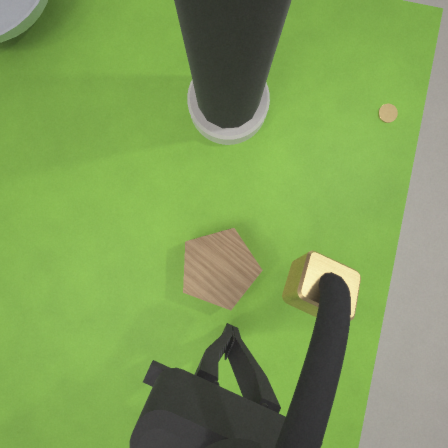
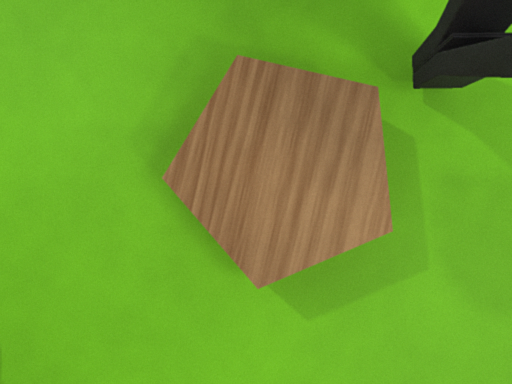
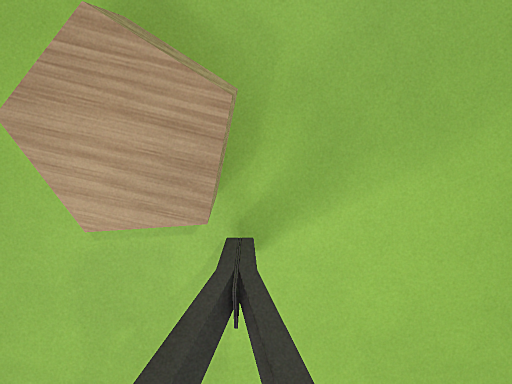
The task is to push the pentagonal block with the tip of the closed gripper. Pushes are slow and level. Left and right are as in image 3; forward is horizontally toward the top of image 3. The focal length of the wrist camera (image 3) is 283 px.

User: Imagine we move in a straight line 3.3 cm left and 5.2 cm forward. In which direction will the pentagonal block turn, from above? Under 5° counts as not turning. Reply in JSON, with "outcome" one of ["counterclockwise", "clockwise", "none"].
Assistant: {"outcome": "none"}
